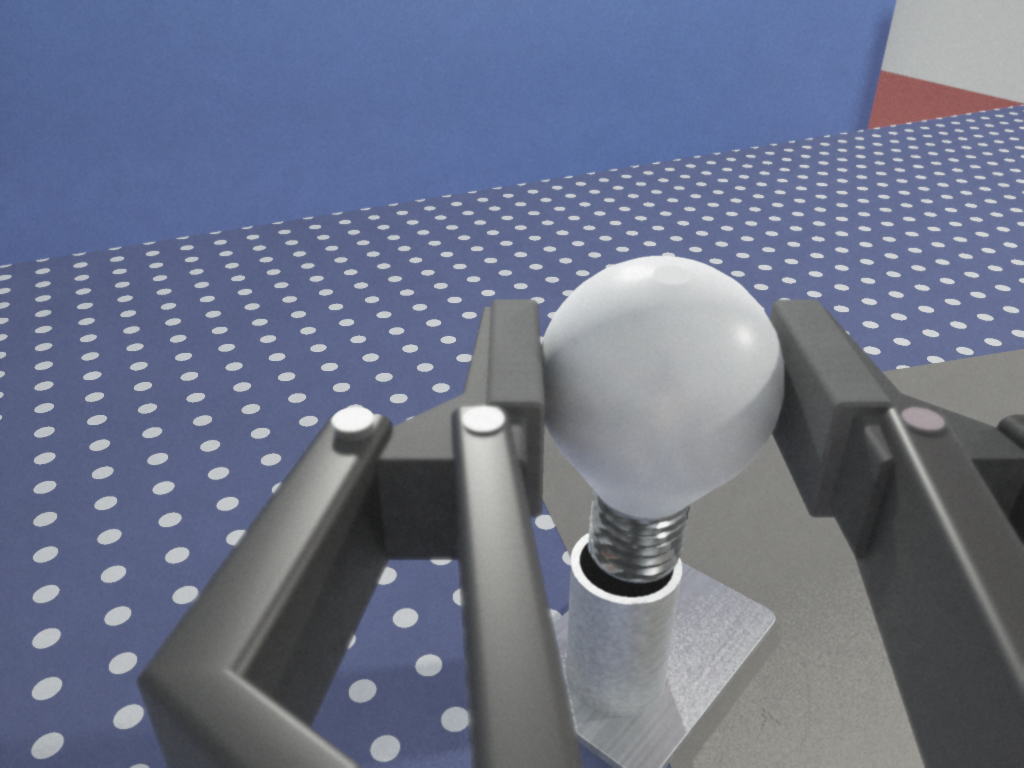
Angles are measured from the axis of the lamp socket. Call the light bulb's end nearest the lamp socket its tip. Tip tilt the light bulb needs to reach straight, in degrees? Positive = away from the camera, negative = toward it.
-6°
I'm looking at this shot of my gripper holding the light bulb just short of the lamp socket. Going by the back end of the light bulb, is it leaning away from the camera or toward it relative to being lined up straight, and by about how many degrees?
Toward the camera, 6°
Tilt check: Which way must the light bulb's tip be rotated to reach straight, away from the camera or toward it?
The tip must be rotated 6° toward the camera.
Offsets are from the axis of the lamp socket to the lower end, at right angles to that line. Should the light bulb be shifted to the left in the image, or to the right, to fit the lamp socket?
It should be shifted to the left.
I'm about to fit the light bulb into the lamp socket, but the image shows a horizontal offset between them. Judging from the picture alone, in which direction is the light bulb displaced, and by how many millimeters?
Right, 1.2 mm.
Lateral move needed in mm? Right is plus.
-1.2 mm
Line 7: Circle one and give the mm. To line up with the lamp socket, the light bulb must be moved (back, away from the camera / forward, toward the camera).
Back, away from the camera, 3.5 mm
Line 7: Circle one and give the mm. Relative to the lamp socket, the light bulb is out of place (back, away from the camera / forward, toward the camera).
Forward, toward the camera, 3.5 mm
